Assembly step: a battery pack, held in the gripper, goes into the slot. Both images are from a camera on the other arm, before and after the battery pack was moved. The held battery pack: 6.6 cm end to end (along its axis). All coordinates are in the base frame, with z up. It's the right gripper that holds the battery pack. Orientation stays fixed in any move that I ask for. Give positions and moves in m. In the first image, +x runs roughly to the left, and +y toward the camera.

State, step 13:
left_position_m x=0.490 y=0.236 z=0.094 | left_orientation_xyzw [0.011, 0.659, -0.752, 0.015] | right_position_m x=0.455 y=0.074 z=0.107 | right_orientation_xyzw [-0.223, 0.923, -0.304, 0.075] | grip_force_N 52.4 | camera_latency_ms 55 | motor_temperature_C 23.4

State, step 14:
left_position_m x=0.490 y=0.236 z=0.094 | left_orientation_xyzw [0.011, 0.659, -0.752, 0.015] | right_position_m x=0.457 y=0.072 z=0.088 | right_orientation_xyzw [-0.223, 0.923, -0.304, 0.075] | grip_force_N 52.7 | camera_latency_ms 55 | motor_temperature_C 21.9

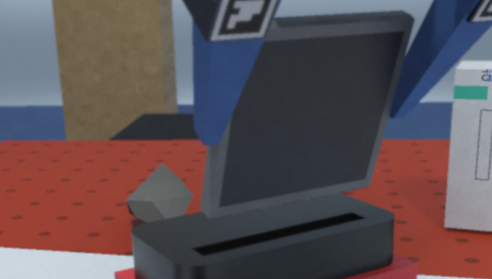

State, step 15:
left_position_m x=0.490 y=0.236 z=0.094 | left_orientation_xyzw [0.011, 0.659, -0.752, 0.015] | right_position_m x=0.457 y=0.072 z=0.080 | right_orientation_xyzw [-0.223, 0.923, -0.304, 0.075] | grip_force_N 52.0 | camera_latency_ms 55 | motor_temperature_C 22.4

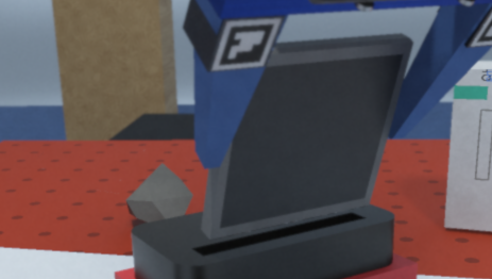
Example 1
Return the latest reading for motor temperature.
22.4 C
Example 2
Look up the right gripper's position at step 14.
x=0.457 y=0.072 z=0.088
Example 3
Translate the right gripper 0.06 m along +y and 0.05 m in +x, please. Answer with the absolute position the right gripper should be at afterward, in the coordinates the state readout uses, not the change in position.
x=0.507 y=0.132 z=0.080
